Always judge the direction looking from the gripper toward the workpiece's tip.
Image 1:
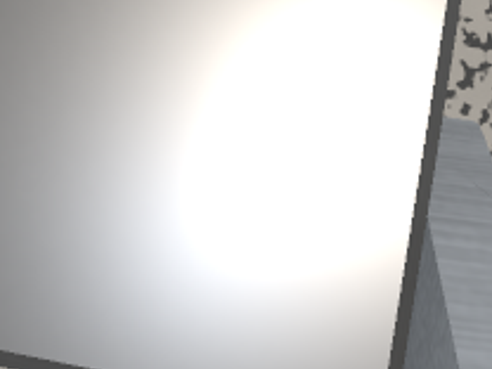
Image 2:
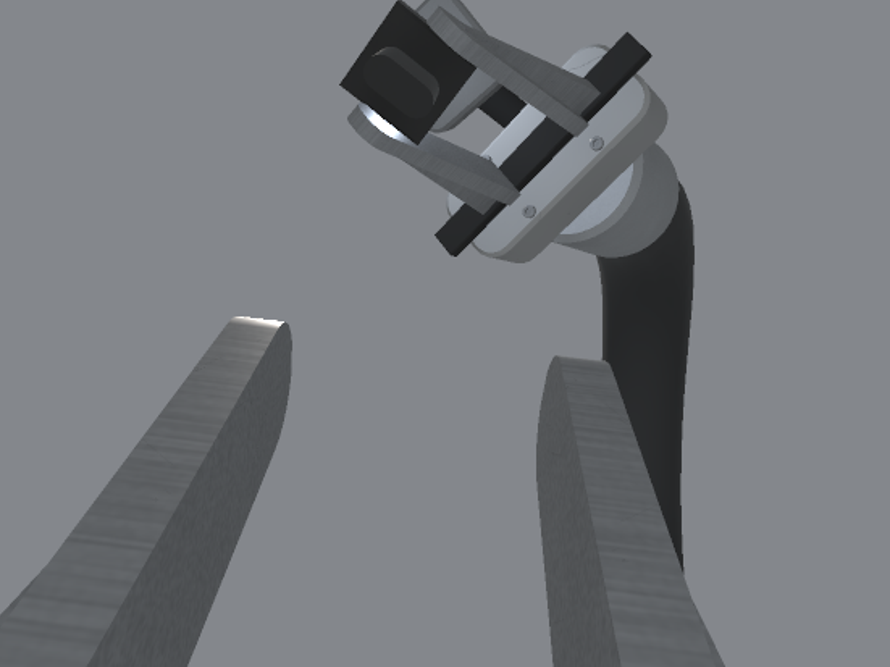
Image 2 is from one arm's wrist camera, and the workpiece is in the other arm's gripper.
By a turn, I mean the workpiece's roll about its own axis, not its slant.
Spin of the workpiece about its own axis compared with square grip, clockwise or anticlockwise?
clockwise
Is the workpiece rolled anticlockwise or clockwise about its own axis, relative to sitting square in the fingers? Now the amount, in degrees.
4.0° clockwise
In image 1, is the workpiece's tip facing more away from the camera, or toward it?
away
